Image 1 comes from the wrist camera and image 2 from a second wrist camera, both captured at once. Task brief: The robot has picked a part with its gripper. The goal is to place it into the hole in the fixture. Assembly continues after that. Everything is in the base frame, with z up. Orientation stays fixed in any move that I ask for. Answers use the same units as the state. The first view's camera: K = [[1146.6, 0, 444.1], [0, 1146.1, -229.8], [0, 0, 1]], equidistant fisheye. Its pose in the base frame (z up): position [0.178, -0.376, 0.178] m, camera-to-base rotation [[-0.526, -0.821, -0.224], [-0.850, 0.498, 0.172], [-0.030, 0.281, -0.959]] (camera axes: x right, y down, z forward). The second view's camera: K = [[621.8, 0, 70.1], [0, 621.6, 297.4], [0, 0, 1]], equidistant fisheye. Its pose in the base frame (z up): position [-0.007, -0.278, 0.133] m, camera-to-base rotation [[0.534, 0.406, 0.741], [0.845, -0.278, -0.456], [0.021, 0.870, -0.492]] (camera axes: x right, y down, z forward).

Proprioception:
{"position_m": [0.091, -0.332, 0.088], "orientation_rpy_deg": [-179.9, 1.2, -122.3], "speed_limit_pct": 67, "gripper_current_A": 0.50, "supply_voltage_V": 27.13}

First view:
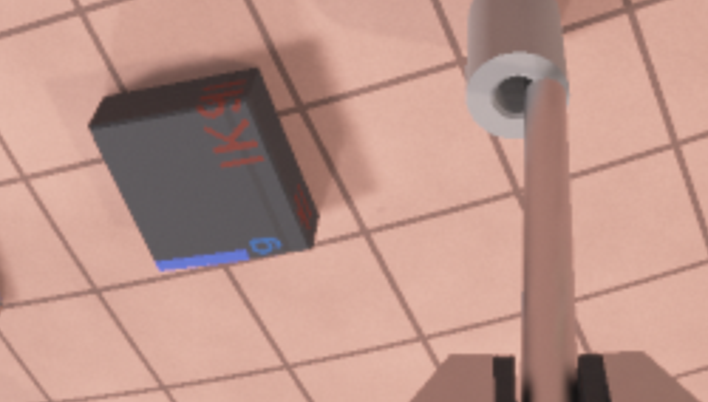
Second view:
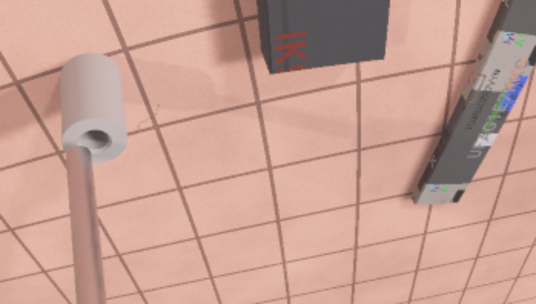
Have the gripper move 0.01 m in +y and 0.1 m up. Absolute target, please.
[0.091, -0.322, 0.188]

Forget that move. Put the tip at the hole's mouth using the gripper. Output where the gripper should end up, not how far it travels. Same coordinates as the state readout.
[0.092, -0.328, 0.085]
